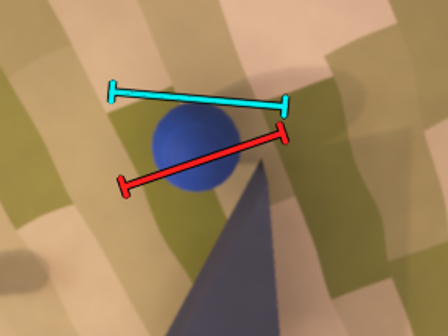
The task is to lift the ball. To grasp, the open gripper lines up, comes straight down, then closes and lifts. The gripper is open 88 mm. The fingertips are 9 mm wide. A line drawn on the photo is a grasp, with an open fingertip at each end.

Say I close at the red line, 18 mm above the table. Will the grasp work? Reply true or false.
true
